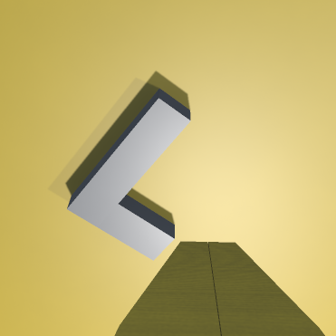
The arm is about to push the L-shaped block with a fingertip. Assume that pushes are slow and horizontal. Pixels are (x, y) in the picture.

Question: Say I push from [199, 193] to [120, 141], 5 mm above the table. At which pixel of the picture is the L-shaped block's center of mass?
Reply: [130, 182]

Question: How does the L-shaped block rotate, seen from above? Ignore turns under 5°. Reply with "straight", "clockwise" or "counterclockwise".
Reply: counterclockwise
